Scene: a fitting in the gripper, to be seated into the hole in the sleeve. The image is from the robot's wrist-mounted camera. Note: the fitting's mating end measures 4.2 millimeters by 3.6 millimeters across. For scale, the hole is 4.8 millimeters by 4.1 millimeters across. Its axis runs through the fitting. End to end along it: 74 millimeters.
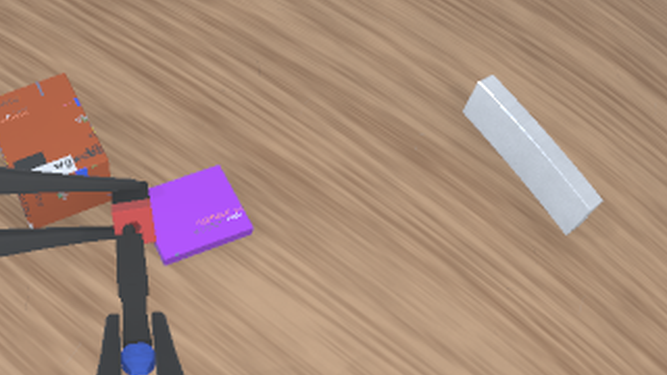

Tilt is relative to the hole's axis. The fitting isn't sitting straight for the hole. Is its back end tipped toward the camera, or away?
Away
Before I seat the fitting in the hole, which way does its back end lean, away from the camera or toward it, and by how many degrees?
Away from the camera, by 5 degrees.
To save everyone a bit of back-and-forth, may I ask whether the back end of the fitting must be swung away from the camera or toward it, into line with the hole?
Toward
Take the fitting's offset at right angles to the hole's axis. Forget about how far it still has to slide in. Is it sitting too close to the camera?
Yes
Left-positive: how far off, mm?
1.8 mm
